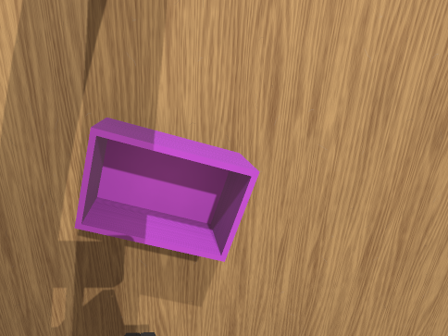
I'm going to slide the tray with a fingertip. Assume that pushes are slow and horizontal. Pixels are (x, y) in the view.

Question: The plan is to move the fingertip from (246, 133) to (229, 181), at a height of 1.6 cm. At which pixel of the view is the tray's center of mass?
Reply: (164, 185)

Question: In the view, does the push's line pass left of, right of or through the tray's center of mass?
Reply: Right of it

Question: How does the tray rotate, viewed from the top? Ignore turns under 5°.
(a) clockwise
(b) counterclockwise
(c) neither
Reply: a
